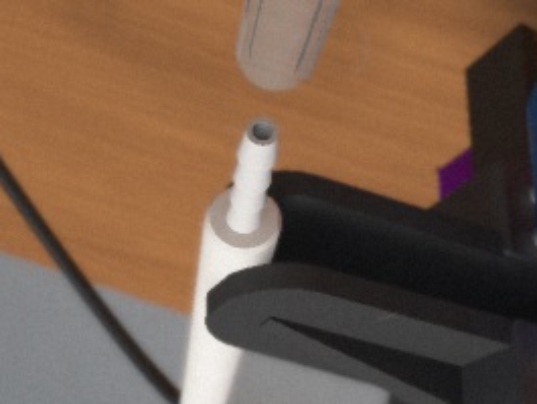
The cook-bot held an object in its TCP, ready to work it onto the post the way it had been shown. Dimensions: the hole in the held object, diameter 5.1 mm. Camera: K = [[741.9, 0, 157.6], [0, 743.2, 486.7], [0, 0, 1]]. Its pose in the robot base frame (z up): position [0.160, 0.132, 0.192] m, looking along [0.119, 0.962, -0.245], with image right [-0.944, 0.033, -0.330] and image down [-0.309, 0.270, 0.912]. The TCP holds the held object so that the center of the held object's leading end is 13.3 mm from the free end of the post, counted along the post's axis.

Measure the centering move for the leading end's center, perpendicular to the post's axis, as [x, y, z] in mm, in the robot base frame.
[-0.1, -0.1, -2.2]

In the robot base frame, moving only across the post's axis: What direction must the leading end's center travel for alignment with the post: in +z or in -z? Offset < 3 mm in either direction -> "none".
none

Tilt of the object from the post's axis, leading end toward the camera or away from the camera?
away

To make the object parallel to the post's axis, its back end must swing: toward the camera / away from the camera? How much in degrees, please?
11° away

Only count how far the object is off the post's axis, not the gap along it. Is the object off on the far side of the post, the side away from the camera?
No

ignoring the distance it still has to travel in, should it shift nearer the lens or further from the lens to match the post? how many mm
further from the lens, 2.1 mm

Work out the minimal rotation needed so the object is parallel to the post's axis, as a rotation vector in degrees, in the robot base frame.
[11, -1, 4]
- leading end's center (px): (276, 52)
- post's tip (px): (262, 131)
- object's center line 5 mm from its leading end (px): (286, 17)
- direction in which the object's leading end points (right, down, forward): [-0.01, 0.01, 1.00]
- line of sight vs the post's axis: 39°
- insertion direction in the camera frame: [-0.01, 0.22, 0.98]
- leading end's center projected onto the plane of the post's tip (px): (256, 147)
